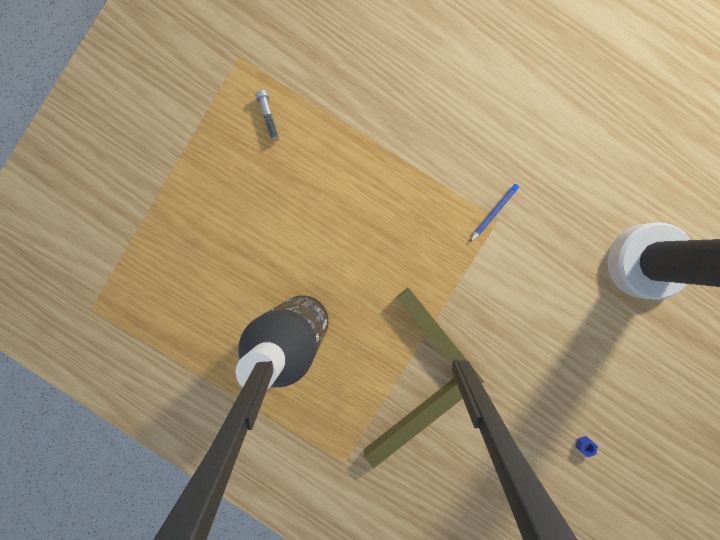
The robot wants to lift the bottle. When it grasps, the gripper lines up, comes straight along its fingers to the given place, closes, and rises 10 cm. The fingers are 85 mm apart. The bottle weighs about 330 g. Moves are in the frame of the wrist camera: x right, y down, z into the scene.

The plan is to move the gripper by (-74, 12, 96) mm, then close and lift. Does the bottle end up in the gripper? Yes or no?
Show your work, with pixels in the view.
Open fingertips: (210, 344) and (320, 343)
Their height above the table: 149 mm
Way in: clear.
The fingers overlap it by 31 mm from their tips.
Width at the pads: 27 mm
Once gripped, the pads press on it head-on.
Weight: about 330 g
Center of mass: (289, 335)
The pads can hold that.
Answer: Yes

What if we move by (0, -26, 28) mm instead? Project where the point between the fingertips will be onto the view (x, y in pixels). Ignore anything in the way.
(362, 304)

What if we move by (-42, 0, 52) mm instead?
(295, 341)
